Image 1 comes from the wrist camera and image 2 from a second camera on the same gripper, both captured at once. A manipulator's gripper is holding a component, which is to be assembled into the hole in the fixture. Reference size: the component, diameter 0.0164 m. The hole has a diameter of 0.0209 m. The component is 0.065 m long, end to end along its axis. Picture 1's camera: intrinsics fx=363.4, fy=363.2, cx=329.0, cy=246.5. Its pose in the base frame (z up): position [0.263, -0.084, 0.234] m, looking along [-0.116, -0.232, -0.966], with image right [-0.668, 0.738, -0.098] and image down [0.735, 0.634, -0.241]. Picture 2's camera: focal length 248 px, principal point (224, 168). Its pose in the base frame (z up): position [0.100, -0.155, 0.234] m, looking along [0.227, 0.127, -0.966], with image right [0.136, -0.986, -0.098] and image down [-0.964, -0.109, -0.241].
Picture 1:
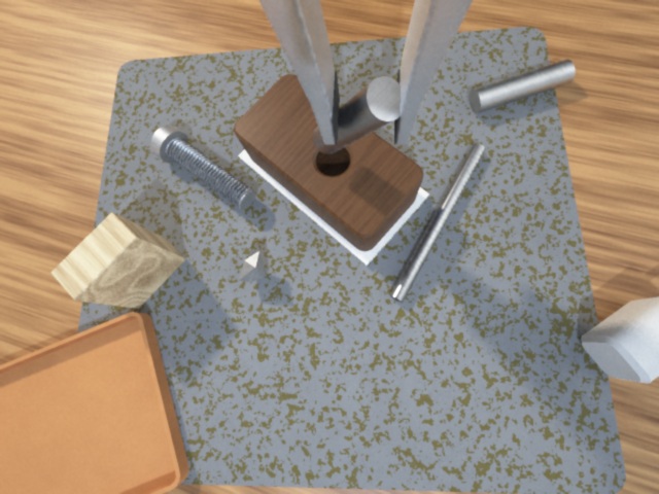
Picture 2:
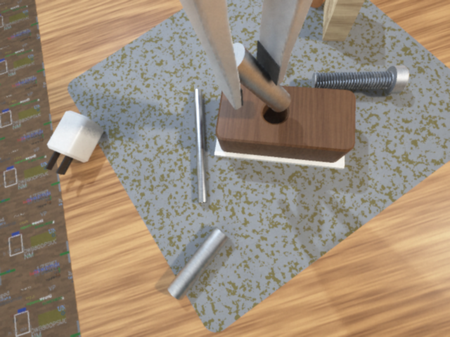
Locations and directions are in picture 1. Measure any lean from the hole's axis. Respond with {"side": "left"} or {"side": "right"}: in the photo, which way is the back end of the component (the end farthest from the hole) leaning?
{"side": "right"}
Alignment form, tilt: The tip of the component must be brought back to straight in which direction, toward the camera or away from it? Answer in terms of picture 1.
The tip must be brought back 22° toward the camera.
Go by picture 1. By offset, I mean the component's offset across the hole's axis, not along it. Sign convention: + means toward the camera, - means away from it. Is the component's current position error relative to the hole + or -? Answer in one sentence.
The error is -.
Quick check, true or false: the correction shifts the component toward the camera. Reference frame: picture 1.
True
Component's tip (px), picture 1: (327, 138)
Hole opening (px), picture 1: (332, 158)
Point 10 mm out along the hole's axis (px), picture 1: (331, 150)
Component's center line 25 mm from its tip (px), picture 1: (345, 126)
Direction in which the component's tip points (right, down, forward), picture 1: [-0.35, -0.05, 0.94]
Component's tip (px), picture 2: (280, 101)
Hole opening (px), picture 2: (275, 111)
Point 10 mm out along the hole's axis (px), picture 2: (276, 106)
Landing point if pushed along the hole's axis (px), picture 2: (277, 112)
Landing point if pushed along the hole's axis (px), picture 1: (330, 155)
